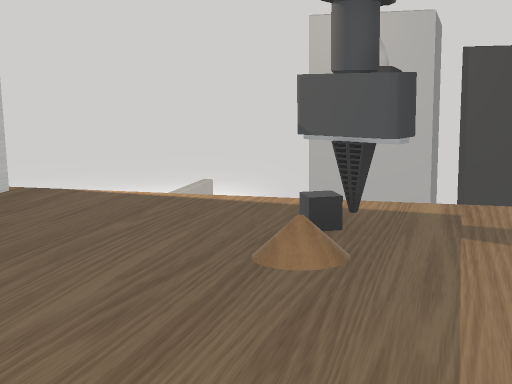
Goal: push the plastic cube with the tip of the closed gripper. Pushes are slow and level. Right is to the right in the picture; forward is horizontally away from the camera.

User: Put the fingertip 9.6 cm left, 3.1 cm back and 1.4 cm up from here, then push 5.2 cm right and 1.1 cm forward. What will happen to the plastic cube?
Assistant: It slides along with almost no turn.
